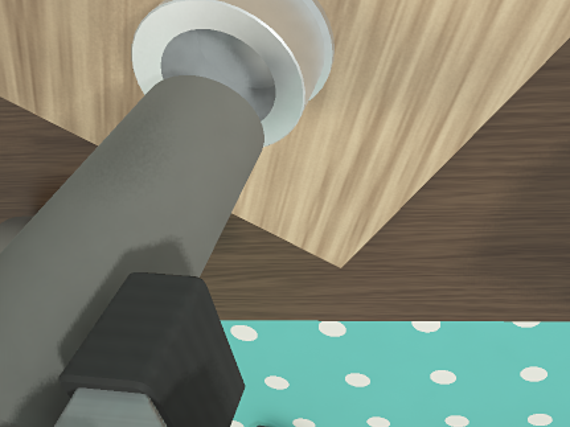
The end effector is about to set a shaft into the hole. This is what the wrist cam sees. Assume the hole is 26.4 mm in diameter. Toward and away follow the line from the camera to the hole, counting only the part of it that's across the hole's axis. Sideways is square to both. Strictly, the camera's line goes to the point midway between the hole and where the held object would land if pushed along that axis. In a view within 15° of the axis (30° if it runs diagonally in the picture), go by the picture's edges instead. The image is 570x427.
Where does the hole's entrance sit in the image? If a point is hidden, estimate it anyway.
(218, 82)

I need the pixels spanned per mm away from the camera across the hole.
3.4

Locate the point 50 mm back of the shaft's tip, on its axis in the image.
(67, 329)

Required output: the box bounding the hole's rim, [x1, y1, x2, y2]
[160, 28, 275, 128]

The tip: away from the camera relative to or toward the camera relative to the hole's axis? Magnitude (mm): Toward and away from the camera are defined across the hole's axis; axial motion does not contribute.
away, 3 mm

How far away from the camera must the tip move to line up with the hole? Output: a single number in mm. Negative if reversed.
-3

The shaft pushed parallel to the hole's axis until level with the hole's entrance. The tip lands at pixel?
(224, 99)

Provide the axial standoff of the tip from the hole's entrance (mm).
11 mm

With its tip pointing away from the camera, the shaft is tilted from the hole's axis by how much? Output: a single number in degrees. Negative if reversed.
1

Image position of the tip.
(204, 127)
